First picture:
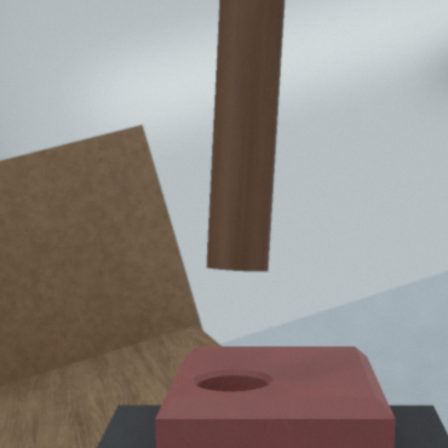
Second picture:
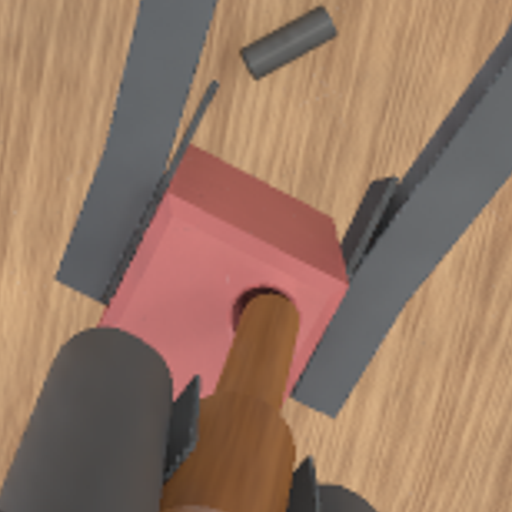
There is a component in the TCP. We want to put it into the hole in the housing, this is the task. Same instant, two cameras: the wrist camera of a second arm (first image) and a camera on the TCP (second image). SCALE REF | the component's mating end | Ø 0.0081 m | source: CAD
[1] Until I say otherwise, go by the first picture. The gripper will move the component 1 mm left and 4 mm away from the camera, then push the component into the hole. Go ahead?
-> Not yet. Swing the component's tail end 4° left and 5° toward the camera, pivoting on its tip. Then make that move, and push it straight in.
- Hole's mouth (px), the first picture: (232, 380)
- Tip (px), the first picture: (237, 269)
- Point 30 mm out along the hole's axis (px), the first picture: (229, 158)
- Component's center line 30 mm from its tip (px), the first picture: (250, 24)
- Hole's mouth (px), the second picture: (263, 319)
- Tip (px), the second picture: (270, 321)
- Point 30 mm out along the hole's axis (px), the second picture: (262, 385)
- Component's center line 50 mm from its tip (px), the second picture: (223, 483)
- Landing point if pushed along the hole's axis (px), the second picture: (270, 291)
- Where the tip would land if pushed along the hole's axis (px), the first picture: (238, 388)
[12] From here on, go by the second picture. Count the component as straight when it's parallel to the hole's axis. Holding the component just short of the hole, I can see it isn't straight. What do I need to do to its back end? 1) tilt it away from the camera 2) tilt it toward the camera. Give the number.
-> 2
